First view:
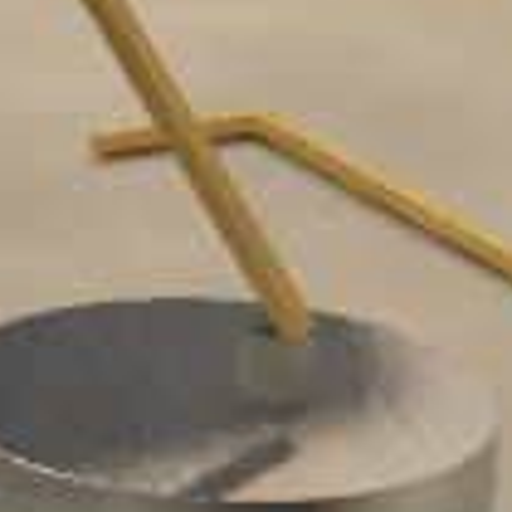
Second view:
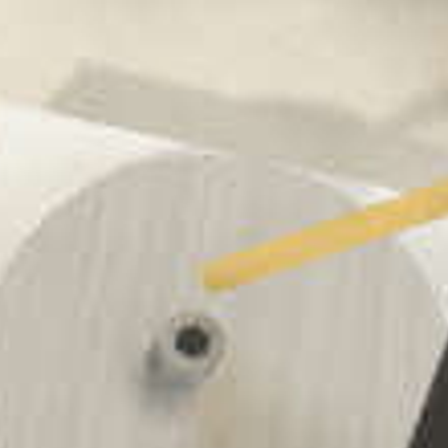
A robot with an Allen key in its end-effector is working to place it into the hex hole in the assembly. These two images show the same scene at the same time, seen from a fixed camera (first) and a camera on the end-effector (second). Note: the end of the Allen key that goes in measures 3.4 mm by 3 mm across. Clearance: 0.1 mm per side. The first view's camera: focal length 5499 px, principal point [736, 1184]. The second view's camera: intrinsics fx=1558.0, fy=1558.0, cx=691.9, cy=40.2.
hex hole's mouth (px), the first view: [279, 330]
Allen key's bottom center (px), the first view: [298, 330]
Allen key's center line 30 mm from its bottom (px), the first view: [125, 38]
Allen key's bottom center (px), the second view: [210, 278]
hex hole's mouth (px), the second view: [192, 341]
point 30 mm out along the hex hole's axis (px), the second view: [281, 199]
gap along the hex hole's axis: 2.1 mm
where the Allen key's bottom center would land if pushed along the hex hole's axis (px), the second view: [205, 287]
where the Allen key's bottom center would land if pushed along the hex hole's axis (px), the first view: [297, 355]
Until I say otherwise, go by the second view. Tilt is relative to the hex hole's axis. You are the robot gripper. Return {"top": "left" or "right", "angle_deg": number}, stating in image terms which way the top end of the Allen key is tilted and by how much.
{"top": "right", "angle_deg": 30}
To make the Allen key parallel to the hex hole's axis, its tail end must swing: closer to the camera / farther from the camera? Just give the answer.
closer
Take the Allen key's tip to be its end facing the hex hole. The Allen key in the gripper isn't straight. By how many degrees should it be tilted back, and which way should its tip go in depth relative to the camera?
12°, tip away from the camera
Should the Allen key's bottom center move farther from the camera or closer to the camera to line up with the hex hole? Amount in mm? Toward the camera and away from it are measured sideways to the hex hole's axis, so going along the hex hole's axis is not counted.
closer, 5.6 mm
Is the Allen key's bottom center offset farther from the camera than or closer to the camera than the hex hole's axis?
farther
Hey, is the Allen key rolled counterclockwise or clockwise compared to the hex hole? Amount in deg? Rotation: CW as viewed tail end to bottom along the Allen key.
Can't tell exactly from this view: somewhere between 24° clockwise and 5° counterclockwise. A closer look or another angle would help.
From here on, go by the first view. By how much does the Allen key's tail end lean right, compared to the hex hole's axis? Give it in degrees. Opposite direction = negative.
-30
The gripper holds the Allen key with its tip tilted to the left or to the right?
The tip is tilted to the right.
